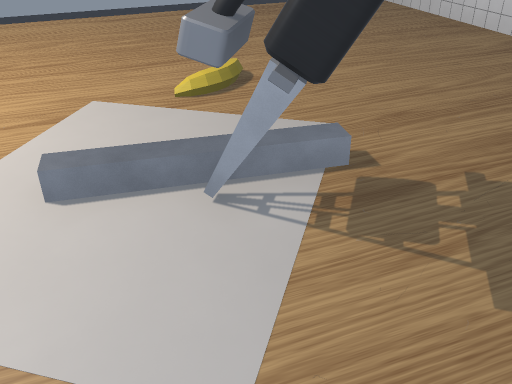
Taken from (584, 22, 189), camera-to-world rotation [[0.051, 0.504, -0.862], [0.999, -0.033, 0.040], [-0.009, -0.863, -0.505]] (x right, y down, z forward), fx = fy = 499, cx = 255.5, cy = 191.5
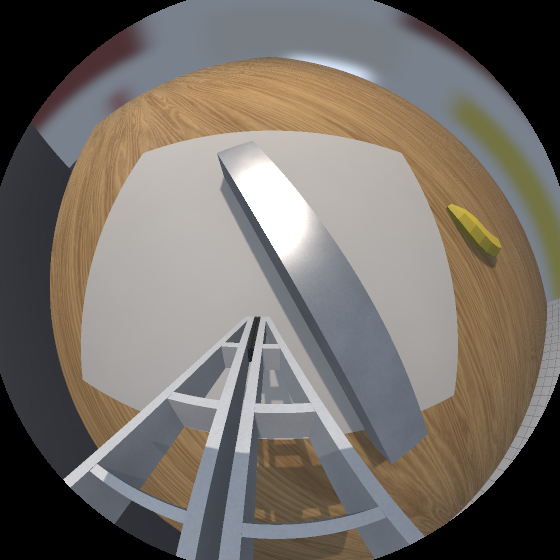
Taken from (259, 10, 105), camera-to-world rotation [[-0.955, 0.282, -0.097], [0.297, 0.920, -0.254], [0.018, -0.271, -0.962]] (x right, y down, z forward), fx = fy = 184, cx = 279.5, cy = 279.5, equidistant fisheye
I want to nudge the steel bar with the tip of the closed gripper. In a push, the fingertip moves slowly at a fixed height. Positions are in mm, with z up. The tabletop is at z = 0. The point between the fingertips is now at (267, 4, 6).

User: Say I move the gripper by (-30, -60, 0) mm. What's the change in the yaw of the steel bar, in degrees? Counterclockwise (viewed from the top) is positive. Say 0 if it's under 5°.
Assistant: -10

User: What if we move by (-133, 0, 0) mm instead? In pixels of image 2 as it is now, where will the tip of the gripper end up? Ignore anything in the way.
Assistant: (428, 261)

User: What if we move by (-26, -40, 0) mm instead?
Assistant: (281, 245)

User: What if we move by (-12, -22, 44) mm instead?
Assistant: (260, 241)

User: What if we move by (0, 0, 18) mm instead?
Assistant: (254, 321)
